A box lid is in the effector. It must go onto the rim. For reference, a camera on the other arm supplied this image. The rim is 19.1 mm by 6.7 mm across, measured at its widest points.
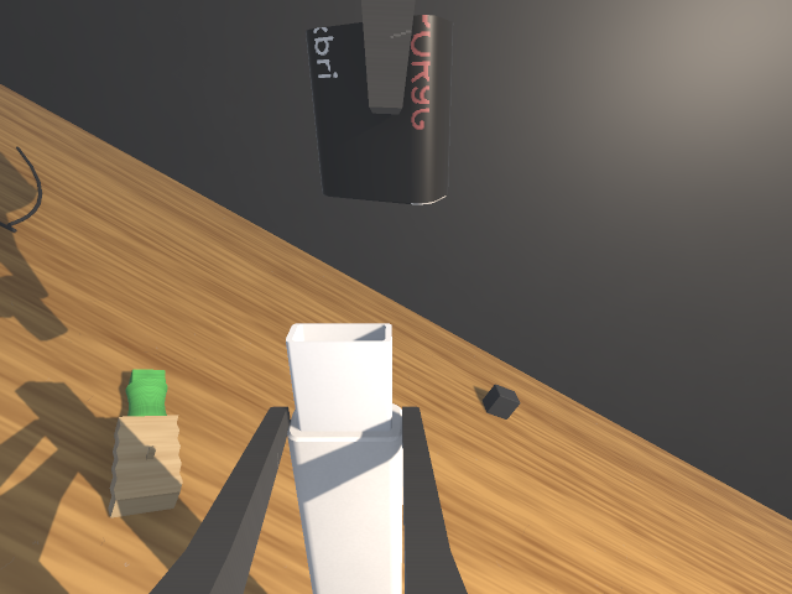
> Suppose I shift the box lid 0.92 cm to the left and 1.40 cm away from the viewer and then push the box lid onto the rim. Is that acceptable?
Not yet. That move goes the wrong way. Roll the box lid 28° anticlockwise, as seen from its tail end. Move the box lid 0.92 cm to the left and 1.40 cm toward the viewer. Then push it straight on.

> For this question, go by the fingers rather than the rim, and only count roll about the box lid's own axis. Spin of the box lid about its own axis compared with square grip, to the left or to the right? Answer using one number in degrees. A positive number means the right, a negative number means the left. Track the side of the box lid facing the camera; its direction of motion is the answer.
-28

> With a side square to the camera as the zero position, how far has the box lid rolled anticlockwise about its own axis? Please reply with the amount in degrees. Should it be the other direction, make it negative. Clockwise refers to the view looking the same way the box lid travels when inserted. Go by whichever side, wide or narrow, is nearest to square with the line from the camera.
-30

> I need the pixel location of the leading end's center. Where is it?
(383, 194)

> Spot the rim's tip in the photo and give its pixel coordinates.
(340, 332)

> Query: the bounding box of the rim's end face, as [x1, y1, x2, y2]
[284, 323, 391, 342]

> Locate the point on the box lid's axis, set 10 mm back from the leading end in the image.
(381, 139)

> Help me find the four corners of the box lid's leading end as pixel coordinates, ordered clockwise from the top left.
(315, 195), (349, 185), (453, 193), (428, 206)

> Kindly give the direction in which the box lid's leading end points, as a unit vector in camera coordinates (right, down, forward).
[0.03, 0.90, 0.43]

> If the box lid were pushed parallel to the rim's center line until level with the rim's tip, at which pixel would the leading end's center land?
(385, 297)

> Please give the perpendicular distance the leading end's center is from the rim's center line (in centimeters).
1.68
